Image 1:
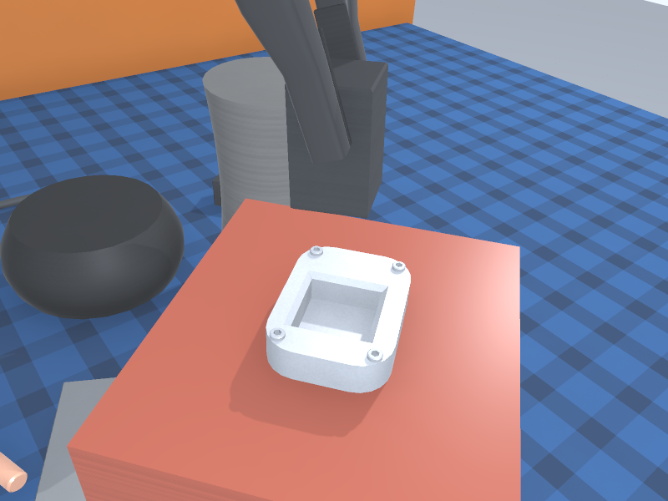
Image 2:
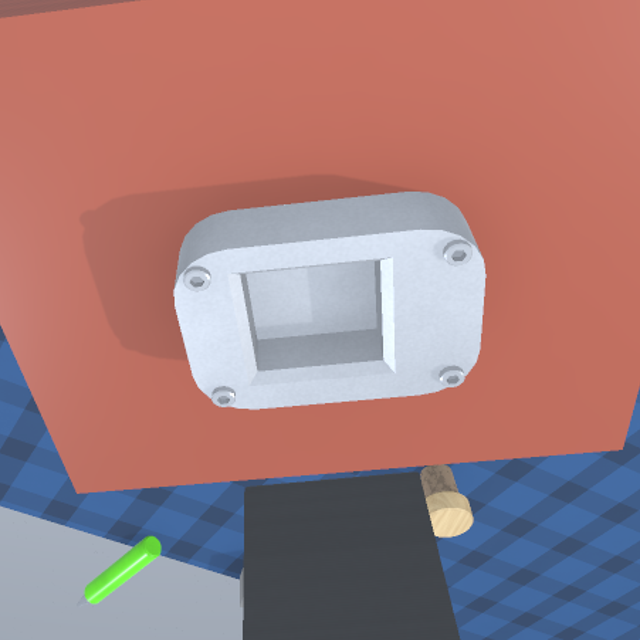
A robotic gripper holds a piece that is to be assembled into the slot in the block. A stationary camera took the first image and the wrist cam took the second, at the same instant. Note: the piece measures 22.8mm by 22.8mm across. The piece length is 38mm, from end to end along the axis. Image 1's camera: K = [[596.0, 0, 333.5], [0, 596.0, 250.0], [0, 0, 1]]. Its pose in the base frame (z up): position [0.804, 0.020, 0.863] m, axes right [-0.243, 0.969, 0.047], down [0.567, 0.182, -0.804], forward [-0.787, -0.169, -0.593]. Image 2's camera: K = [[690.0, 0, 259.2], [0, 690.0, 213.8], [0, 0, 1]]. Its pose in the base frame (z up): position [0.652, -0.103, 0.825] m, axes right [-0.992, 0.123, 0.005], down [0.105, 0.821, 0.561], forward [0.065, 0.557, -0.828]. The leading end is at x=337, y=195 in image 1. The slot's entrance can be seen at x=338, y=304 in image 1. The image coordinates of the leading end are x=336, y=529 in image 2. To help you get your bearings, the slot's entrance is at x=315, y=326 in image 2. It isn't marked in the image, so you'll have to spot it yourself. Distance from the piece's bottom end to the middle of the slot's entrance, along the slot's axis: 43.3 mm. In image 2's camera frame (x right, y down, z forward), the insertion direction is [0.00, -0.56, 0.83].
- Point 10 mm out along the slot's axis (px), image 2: x=319, y=364
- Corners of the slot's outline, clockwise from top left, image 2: x=239, y=281, x=381, y=267, x=385, y=367, x=257, y=378
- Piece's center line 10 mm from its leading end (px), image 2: x=344, y=600
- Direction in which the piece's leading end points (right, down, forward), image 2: [-0.01, -0.52, 0.86]
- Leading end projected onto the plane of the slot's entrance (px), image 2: x=314, y=317
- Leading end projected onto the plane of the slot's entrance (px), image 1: x=331, y=303
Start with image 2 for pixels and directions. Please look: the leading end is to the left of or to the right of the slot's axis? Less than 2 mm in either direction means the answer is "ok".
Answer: ok
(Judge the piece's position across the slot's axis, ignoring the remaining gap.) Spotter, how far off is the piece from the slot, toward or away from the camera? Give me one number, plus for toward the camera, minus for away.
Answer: +2.4 mm
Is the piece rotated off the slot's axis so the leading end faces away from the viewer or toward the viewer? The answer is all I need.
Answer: Away
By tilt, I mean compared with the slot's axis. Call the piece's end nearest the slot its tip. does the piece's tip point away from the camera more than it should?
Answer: yes
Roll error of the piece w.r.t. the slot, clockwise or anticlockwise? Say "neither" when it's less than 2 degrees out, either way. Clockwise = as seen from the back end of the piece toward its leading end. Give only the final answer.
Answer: neither
